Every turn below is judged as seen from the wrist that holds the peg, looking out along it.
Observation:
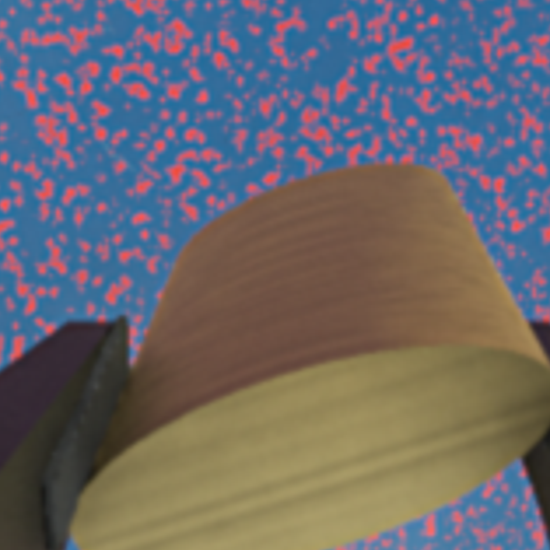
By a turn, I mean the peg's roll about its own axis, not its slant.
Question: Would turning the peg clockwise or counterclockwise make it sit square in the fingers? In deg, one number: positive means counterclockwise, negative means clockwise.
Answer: -19
